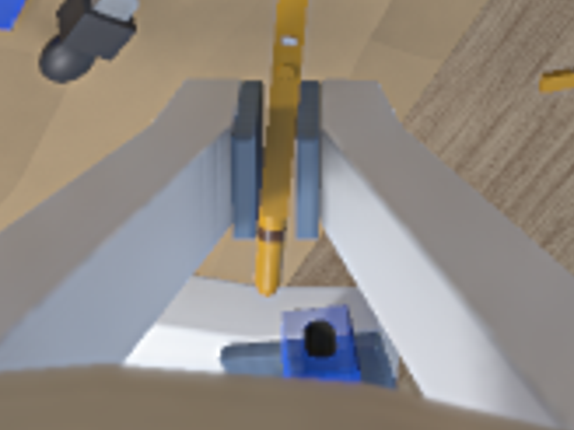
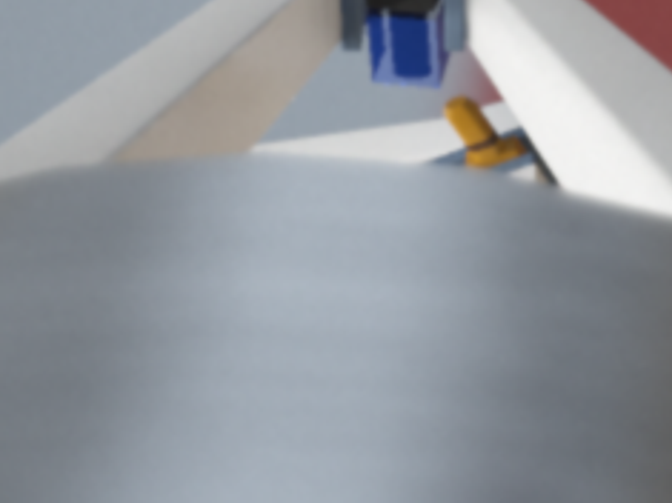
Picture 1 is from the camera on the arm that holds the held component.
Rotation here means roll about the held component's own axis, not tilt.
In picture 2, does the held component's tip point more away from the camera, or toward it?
toward
